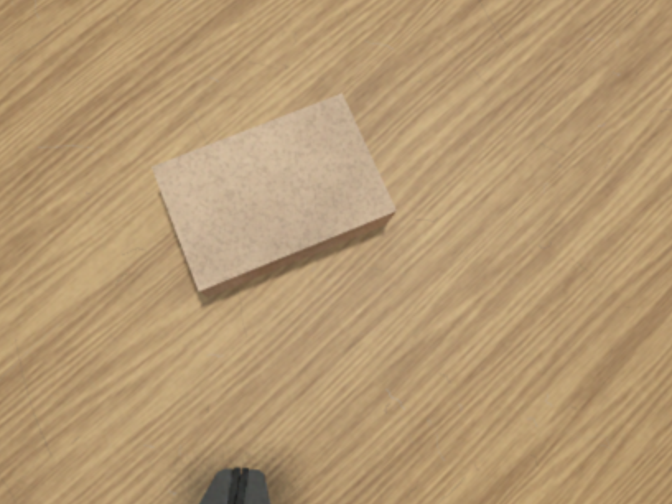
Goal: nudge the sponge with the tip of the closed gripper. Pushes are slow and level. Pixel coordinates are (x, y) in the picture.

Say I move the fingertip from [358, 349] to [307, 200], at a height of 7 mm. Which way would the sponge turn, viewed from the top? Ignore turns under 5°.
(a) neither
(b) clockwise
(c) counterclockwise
c

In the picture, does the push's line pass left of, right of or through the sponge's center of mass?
Right of it

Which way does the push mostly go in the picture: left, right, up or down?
up
